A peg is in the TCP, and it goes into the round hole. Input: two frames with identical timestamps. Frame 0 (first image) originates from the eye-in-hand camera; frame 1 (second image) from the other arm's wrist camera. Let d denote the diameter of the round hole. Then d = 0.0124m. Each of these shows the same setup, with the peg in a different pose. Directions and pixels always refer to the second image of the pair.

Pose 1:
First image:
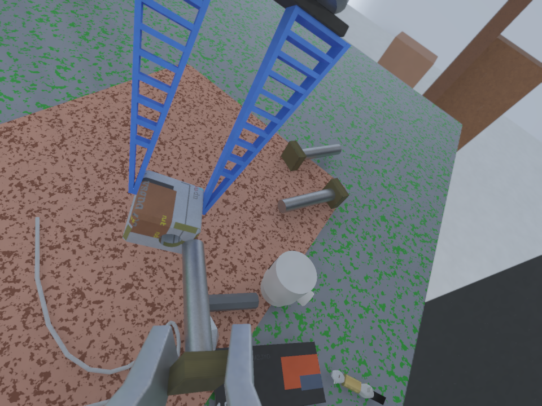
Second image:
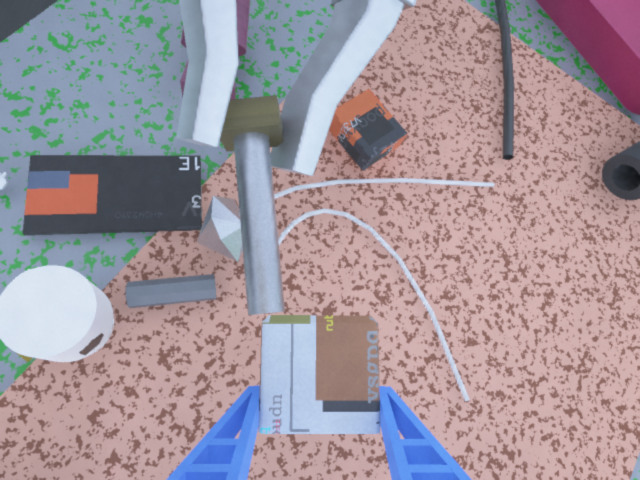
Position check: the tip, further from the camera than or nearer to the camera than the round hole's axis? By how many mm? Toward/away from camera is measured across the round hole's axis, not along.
0.7 mm nearer

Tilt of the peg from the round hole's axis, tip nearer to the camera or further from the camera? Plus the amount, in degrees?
2° further

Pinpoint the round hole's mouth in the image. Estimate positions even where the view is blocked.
(304, 316)

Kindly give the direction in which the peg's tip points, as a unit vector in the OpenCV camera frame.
[0.10, 0.98, -0.14]

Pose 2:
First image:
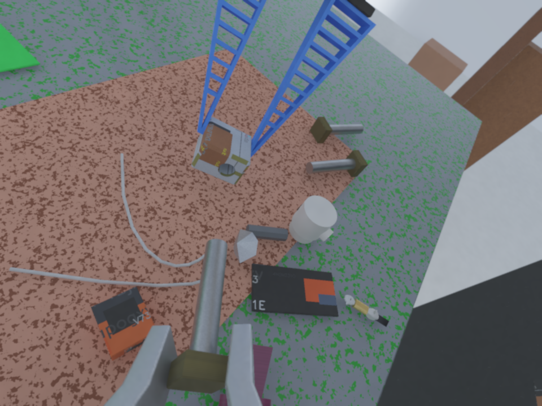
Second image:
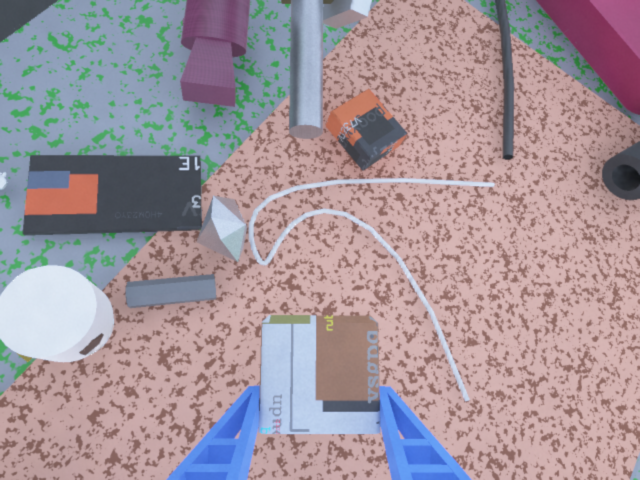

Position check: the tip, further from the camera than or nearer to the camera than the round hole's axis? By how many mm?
0.0 mm

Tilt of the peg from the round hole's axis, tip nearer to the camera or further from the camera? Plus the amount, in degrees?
0°

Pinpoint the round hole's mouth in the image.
(304, 316)

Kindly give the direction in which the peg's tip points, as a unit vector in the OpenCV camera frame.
[0.00, 0.98, -0.19]

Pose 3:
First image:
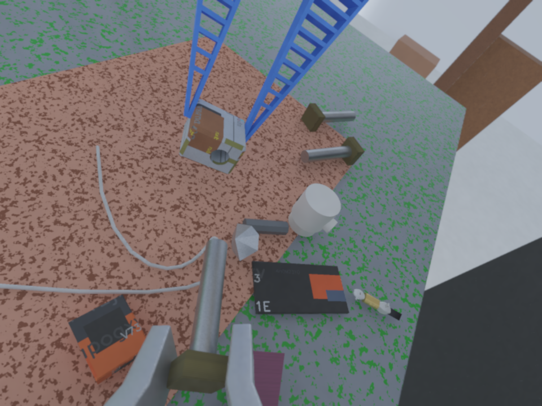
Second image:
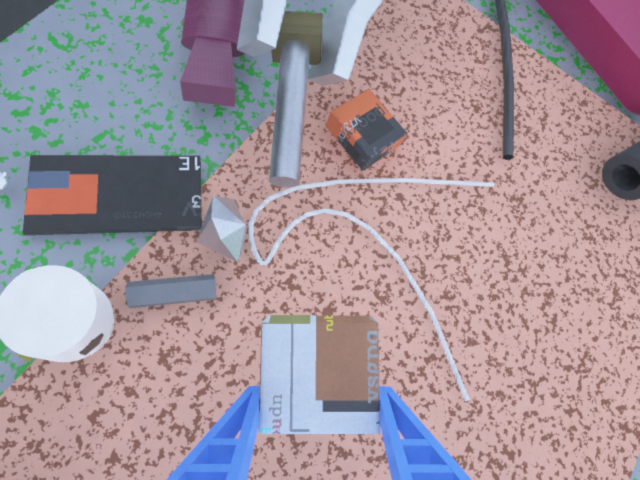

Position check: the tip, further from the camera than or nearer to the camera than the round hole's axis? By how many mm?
20.0 mm further

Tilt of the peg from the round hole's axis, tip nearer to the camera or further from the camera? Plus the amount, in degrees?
2° nearer

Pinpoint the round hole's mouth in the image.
(304, 316)

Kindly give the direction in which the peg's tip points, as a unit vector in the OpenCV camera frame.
[-0.06, 0.97, -0.23]
